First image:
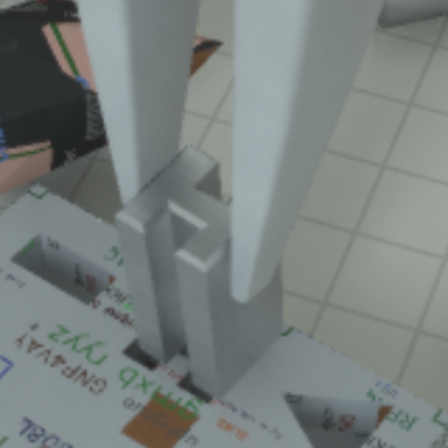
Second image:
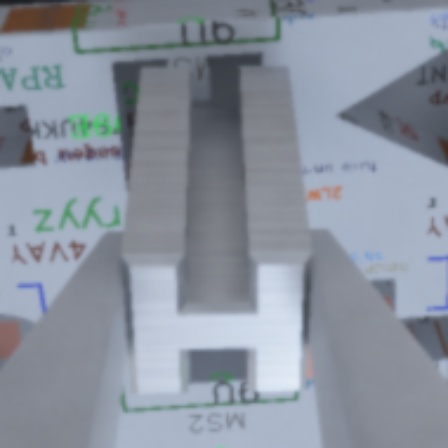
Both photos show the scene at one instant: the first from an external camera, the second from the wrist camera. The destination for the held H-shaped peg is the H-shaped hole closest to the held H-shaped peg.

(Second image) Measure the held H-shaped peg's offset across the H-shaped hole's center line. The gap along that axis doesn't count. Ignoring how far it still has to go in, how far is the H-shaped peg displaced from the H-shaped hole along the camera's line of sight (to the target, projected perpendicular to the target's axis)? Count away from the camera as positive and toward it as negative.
-1.4 mm
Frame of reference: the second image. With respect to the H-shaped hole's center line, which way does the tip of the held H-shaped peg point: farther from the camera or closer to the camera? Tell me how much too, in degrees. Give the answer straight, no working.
Closer, 6 deg
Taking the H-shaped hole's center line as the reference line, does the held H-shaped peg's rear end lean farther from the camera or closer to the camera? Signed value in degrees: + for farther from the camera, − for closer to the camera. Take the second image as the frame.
6
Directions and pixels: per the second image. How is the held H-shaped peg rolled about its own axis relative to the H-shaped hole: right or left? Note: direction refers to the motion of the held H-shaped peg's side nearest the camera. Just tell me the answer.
Right
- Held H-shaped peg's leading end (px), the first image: (212, 343)
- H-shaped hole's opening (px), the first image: (196, 344)
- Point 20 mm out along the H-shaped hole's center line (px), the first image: (196, 291)
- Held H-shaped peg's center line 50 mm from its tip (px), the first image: (198, 213)
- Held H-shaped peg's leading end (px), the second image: (215, 125)
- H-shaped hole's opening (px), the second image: (193, 125)
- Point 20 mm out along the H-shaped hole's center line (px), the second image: (191, 177)
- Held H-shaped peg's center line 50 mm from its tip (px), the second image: (217, 314)
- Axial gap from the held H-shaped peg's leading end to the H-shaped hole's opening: 2.6 mm
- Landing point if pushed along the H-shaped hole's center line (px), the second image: (215, 118)
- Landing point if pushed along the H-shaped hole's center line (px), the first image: (212, 349)
